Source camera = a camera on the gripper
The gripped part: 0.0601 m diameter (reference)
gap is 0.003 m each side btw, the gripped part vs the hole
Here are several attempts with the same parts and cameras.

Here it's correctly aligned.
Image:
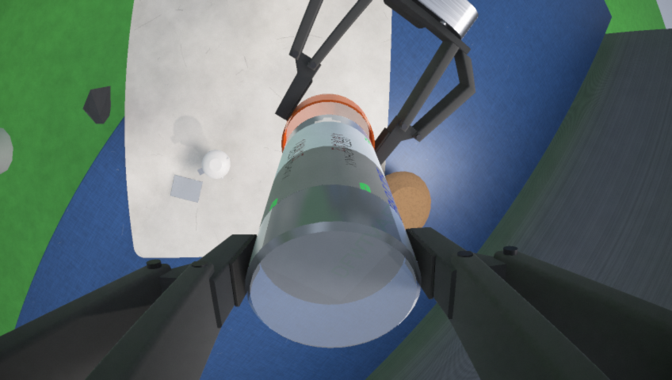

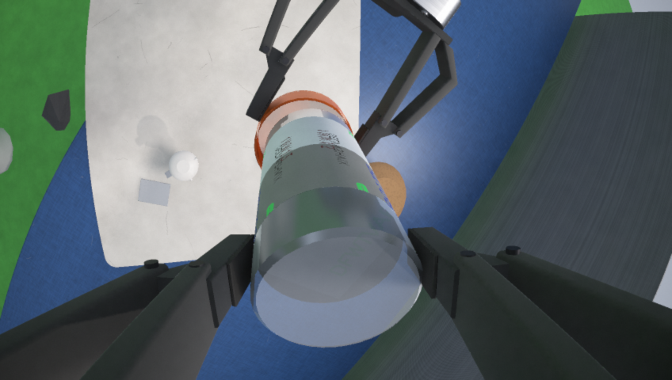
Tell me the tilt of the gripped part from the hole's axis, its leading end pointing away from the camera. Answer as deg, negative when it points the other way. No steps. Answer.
0
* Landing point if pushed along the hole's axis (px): [309, 146]
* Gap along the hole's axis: 8.2 mm
